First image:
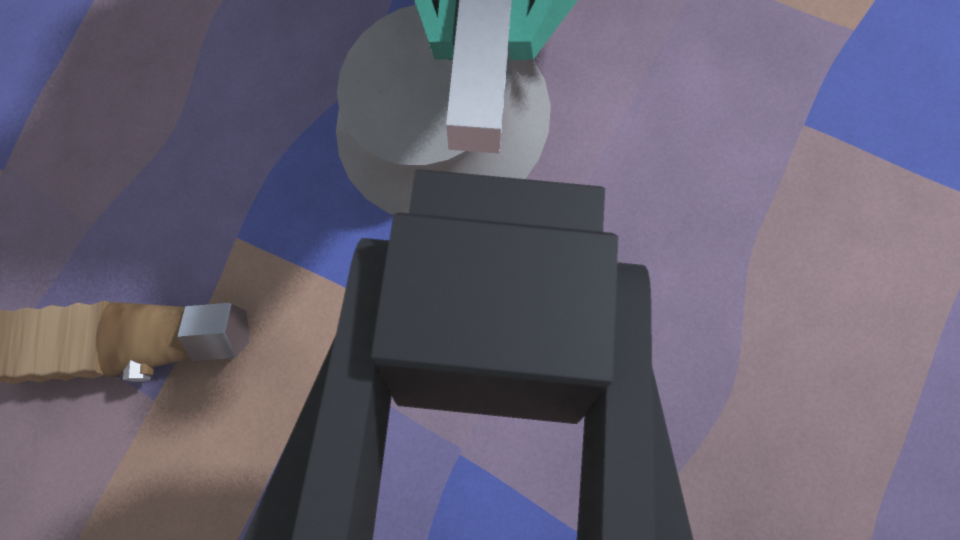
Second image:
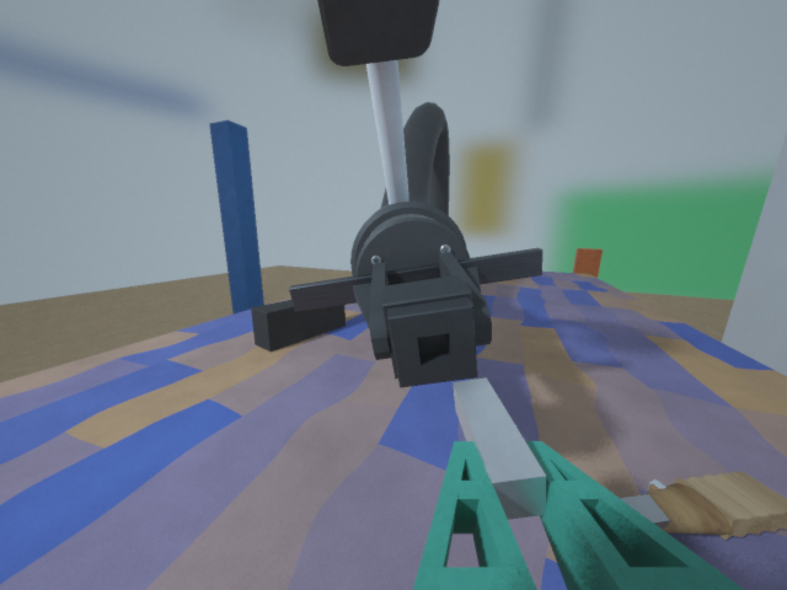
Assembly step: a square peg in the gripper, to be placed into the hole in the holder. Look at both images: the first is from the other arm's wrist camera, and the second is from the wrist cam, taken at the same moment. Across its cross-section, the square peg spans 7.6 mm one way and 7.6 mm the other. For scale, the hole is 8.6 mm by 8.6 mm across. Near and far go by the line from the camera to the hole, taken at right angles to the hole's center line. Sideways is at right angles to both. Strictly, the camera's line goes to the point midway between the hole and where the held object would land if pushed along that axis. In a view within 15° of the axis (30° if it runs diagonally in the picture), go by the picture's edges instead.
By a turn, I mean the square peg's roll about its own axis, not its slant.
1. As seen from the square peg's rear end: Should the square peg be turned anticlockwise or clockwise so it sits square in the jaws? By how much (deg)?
clockwise, 9°
